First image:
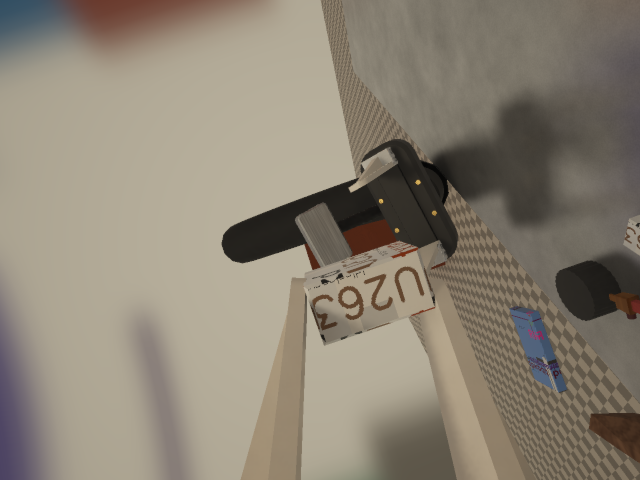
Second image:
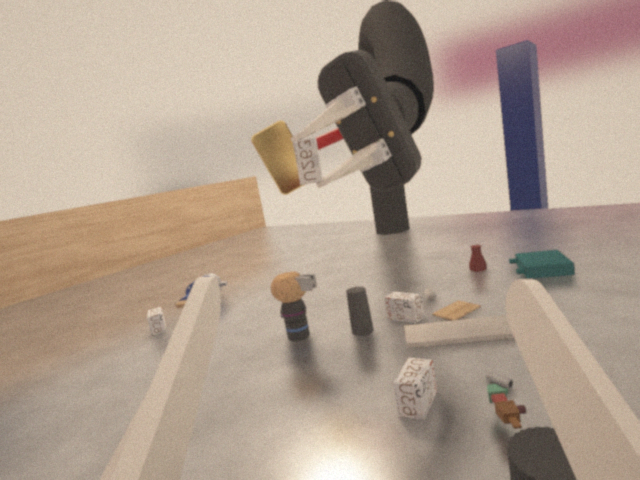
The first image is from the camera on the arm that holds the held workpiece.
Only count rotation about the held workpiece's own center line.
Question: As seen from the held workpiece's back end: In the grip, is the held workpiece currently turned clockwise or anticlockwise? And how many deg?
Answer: 19° anticlockwise
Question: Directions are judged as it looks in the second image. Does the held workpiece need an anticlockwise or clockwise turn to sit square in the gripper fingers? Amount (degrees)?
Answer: 19° anticlockwise
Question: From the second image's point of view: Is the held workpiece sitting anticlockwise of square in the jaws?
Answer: no
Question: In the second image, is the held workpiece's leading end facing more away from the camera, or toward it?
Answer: toward
